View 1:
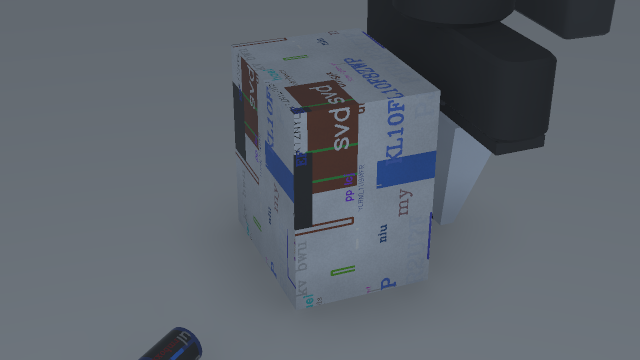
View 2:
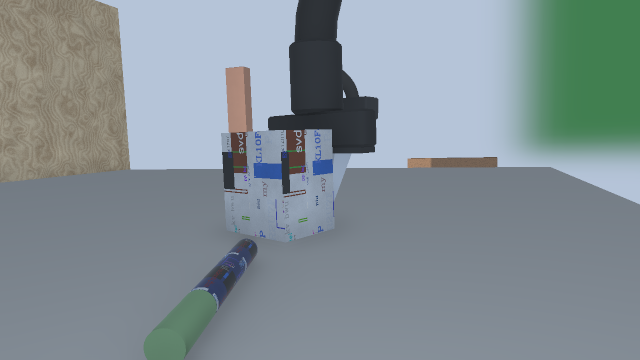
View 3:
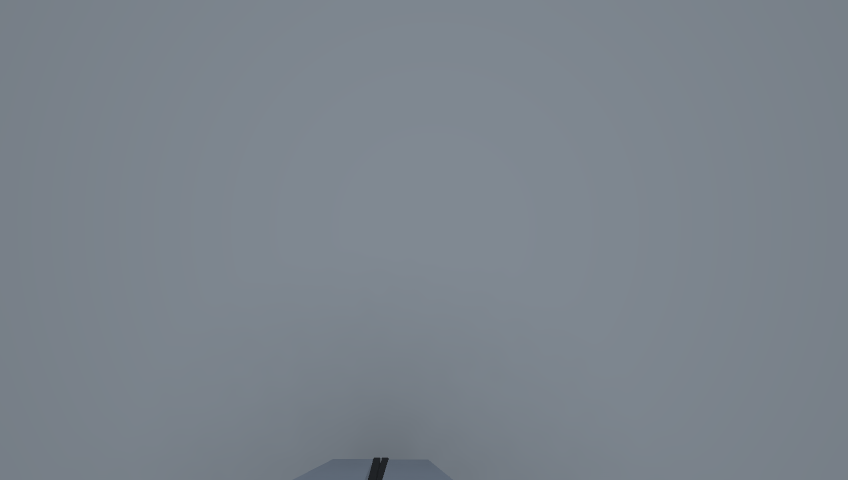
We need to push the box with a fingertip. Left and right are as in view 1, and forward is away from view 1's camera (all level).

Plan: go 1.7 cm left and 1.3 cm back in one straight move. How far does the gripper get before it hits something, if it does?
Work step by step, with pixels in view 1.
Path of the gripper's tip: (437, 216) to (406, 230)
Height above the table: 0.5 cm to 0.5 cm
After 1.4 cm, the body of the gripper hits the box at (437, 122).
Answer: About 1.4 cm
